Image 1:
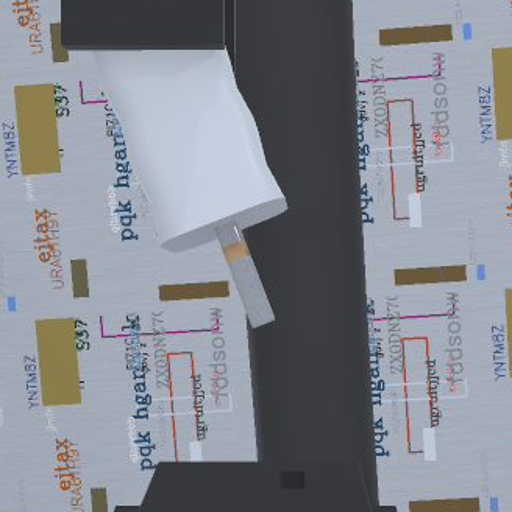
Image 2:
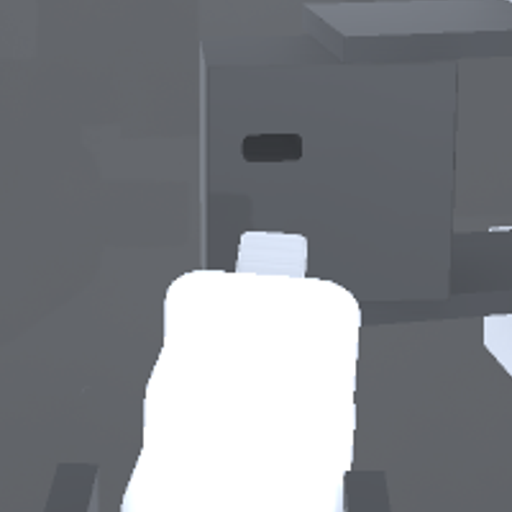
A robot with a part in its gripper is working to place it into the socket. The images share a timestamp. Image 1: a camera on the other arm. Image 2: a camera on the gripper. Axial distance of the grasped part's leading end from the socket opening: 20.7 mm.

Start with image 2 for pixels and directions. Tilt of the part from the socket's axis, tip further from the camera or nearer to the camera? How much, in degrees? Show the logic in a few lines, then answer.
Tip at (274, 243)
20 mm back along its center line: (254, 396)
If it were straight, that would be at (296, 325)
The difference has a component of 64.1 px further from the camera
At about 10.79 px/mm, that's 64.1 / 10.79 = 5.9 mm
Its back end leans asin(5.9 / 20) = 17° that way, so its tip points nearer to the camera
Final answer: 17° nearer
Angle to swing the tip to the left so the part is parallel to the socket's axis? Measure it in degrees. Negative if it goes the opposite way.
15
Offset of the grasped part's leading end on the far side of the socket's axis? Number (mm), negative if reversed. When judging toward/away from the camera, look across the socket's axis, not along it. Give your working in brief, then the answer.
Image 2: tip at (274, 243), socket at (272, 147)
Image 1: tip at (264, 323), socket at (292, 479)
Let g be the gap along the axis, d the offset away from image 2's camera, and s the offset to the right in image 2
s ≈ -2.8 mm
In image 2 it looks 9.0 mm out along the axis: 0.29 g + 0.96 d + 0.03 s = 9.0
In image 1 it looks 20.0 mm out along the axis: 0.94 g - 0.1 d - 0.33 s = 20.0
Solving: g = 20.6 mm, d = 3.2 mm
Final answer: 3.2
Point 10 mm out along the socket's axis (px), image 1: (292, 406)
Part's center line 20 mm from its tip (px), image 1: (211, 185)
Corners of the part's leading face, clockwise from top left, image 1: (251, 328), (273, 320), (275, 319), (255, 327)
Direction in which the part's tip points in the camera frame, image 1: [0.36, 0.93, -0.09]
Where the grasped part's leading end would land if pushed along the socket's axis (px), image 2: (257, 180)
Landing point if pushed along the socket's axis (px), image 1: (264, 475)
